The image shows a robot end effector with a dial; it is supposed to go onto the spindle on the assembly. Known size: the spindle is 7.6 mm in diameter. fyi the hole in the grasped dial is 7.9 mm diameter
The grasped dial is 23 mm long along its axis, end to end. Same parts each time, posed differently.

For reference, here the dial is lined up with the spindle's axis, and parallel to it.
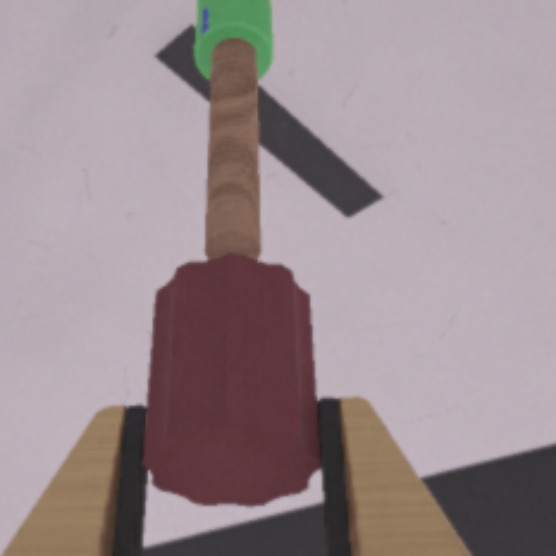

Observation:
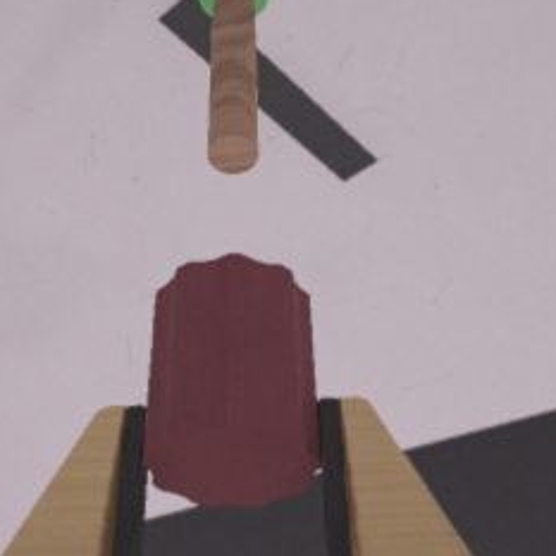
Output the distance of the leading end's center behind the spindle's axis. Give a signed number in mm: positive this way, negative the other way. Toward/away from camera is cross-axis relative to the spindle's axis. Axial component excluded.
0.0

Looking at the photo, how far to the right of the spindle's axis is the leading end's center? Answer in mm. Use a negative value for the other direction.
0.1

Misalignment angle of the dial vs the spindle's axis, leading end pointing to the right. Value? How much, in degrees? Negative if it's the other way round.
0

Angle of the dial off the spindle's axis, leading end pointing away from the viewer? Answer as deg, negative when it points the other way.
0

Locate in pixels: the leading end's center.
[232, 303]

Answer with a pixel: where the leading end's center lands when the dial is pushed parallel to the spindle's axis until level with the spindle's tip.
[233, 155]

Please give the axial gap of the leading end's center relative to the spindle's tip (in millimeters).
27.9

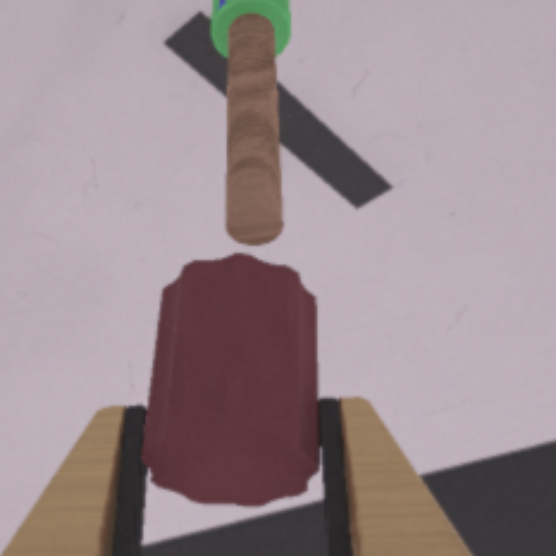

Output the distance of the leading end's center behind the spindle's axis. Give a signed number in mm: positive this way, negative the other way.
4.1

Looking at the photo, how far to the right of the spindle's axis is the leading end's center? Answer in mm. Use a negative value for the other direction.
-2.1

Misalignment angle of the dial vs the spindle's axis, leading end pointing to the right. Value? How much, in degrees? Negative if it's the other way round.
2

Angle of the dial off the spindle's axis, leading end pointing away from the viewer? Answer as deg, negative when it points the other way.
0

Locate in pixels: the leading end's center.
[238, 302]

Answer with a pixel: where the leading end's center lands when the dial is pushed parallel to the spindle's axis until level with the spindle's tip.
[238, 247]

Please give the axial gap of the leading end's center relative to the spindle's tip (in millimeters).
9.5

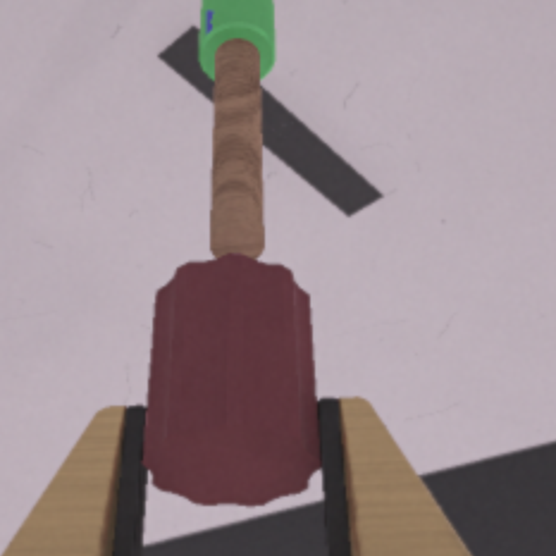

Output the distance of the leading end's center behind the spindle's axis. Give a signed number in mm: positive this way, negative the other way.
-1.7

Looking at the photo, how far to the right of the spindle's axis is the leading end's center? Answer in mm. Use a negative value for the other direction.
-0.6

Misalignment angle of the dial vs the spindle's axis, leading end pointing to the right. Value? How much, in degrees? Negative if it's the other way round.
0

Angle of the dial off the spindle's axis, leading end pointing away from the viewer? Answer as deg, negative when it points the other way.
0

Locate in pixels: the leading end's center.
[232, 303]

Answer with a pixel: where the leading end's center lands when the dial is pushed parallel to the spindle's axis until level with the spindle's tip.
[232, 237]

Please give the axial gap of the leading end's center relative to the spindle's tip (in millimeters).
11.3

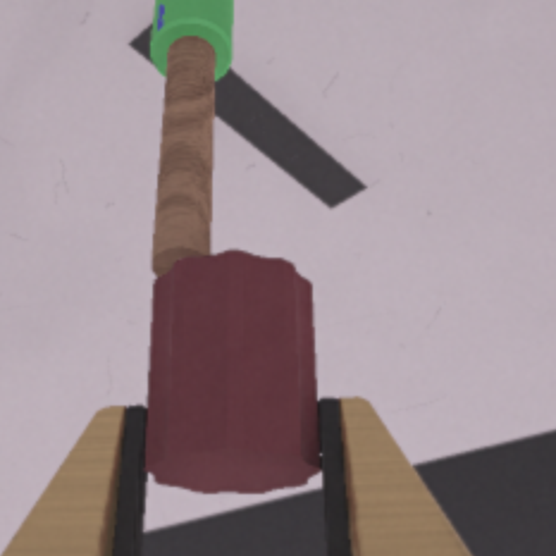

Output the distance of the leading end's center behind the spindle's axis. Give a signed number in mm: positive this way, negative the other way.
-0.4

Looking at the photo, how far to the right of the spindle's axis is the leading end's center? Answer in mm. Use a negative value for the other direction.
6.6

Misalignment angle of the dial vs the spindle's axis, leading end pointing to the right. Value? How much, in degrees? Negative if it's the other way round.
0

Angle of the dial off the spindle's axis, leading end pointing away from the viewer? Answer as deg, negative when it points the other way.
-11

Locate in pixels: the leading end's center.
[232, 288]

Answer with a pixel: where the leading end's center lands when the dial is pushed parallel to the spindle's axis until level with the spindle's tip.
[232, 266]

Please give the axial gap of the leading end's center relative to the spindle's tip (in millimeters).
3.5

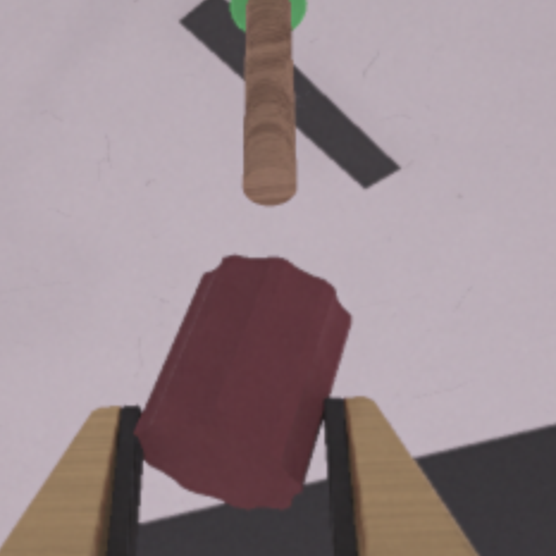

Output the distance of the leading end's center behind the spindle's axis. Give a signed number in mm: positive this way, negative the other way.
1.7

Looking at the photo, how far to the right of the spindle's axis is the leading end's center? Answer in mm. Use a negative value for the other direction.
0.6

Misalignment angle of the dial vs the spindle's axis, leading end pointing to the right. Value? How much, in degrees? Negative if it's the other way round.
17

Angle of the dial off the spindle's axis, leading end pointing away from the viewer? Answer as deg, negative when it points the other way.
-2

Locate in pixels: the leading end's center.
[275, 303]

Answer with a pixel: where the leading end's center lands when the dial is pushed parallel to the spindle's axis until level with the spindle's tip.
[274, 195]

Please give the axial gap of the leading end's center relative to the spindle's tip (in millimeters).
19.1

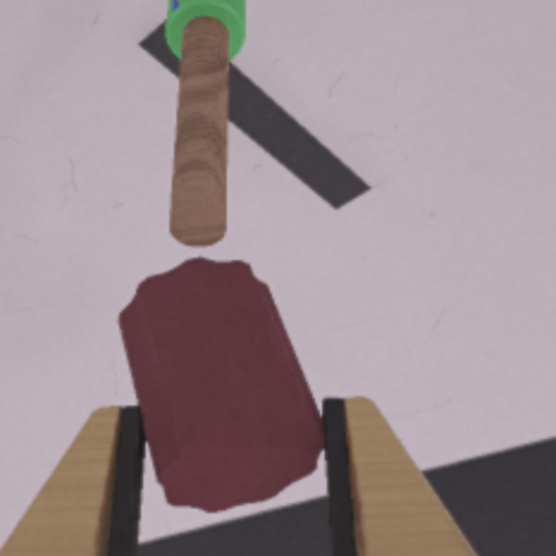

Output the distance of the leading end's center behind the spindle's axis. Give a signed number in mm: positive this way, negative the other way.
4.1

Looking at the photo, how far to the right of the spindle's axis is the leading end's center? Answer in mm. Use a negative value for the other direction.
0.0

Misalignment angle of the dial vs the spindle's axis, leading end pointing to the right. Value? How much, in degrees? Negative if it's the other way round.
-16

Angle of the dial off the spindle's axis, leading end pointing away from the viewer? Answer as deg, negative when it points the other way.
3

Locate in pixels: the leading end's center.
[194, 309]

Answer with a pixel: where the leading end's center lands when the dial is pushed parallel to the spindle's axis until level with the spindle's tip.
[196, 249]

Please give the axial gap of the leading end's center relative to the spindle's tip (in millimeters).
10.4

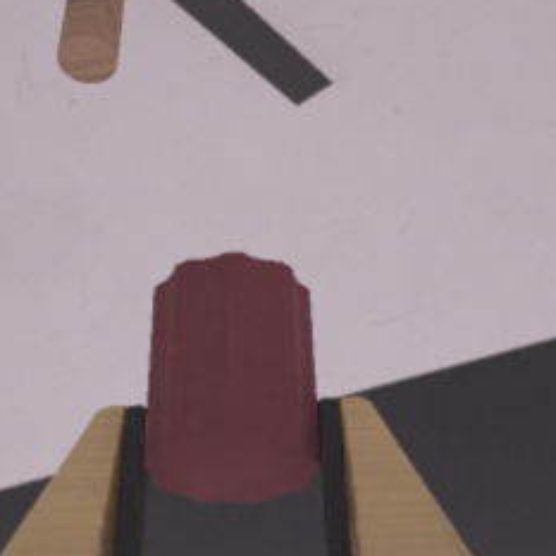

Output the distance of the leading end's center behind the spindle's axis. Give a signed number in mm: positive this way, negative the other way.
15.6

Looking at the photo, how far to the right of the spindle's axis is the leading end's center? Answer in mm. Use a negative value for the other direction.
20.0

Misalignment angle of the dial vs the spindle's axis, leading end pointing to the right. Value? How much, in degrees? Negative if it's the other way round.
0

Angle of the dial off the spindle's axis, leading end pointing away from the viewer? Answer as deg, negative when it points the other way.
0

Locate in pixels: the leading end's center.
[231, 297]

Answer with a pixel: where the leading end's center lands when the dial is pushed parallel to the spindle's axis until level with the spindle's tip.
[231, 158]

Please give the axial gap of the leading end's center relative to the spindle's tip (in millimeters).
23.9
